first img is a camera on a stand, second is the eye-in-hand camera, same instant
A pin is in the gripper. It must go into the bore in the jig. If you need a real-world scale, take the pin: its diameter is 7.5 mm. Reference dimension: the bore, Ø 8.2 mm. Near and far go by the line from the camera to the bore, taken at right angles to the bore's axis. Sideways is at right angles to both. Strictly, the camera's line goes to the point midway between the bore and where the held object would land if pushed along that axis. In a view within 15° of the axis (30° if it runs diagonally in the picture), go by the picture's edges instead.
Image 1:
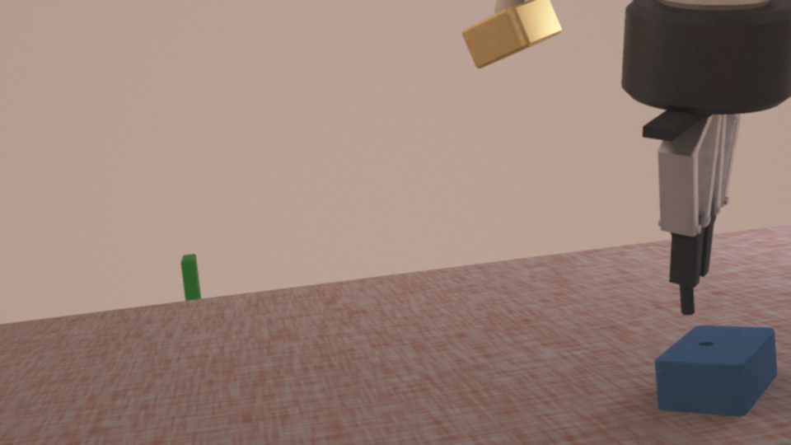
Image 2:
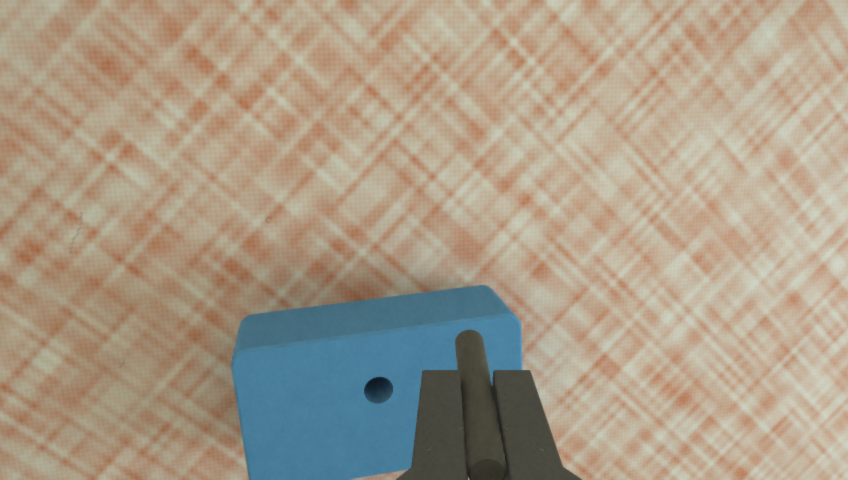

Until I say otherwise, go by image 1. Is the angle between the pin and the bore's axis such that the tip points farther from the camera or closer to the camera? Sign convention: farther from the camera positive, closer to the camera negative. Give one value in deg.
11.7
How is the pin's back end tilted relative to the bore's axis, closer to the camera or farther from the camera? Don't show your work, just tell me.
closer
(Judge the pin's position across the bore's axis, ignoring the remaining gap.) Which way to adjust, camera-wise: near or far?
Near.
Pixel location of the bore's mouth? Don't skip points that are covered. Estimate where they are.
(706, 343)
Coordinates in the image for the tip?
(688, 312)
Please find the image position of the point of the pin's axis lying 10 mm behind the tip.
(687, 296)
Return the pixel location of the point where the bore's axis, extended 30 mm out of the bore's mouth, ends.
(702, 288)
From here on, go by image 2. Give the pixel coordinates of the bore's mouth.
(378, 390)
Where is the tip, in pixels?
(469, 341)
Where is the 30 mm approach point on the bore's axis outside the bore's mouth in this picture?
(394, 450)
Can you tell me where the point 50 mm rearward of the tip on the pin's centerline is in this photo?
(486, 468)
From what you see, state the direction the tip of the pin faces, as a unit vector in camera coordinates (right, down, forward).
[0.00, -0.33, 0.94]
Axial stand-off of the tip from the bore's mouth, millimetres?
11.2 mm
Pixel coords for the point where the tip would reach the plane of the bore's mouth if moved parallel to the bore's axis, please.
(459, 325)
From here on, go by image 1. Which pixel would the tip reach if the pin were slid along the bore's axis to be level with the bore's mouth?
(689, 332)
